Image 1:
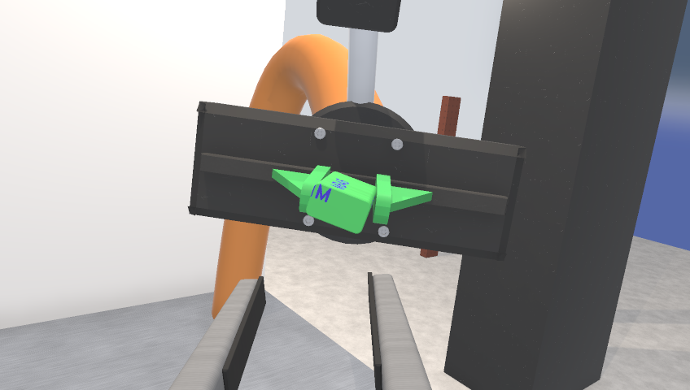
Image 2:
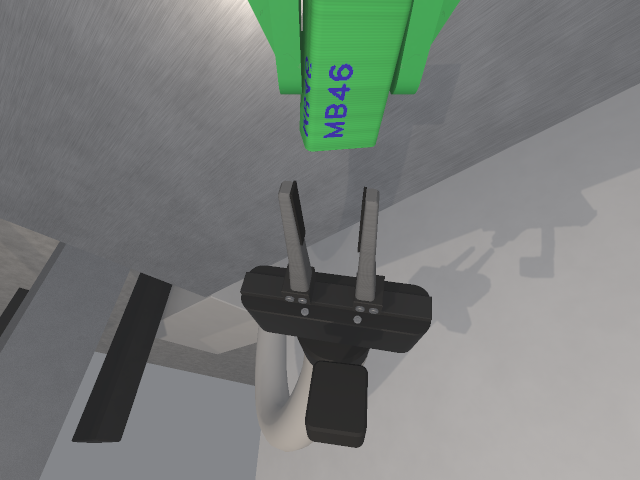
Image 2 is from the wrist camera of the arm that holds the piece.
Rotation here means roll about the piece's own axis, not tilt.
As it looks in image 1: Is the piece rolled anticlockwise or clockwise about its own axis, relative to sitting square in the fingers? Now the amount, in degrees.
Clockwise, 12.2°

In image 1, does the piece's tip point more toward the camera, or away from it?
Toward

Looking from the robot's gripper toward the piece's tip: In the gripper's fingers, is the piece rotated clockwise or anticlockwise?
Anticlockwise

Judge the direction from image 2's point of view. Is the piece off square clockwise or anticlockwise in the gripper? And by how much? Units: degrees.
Anticlockwise, 12.2°

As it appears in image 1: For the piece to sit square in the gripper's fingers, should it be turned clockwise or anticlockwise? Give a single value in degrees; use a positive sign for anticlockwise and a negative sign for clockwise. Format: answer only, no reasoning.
12.2
